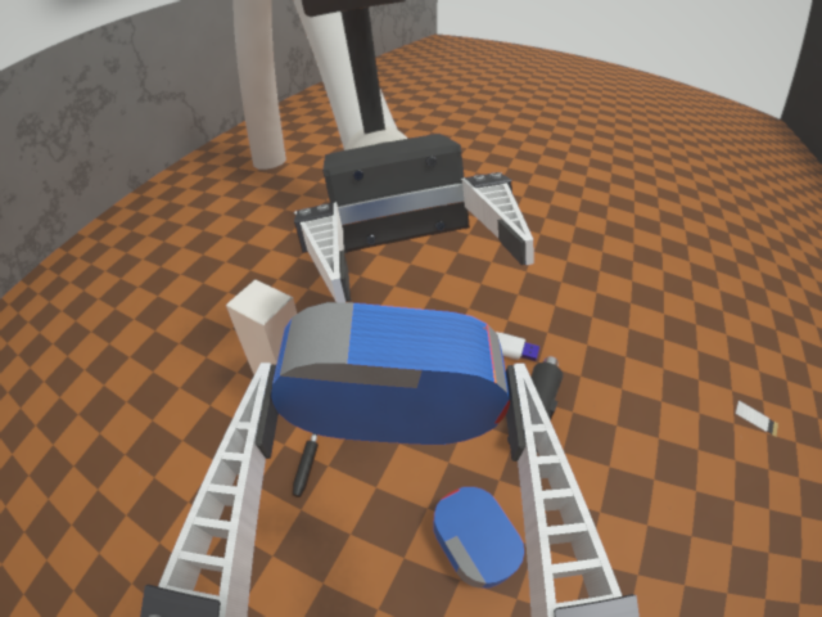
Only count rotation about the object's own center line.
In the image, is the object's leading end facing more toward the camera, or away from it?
away

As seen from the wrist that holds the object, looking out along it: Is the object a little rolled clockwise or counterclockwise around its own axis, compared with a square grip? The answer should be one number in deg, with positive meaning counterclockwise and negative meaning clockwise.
-8

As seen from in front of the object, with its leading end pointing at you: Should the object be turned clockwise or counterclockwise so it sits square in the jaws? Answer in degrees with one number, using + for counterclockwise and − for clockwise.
-8

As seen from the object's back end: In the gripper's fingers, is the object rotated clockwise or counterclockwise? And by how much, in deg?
clockwise, 8°

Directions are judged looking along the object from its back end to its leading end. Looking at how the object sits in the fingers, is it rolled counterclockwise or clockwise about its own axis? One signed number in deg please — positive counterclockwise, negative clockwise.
-8
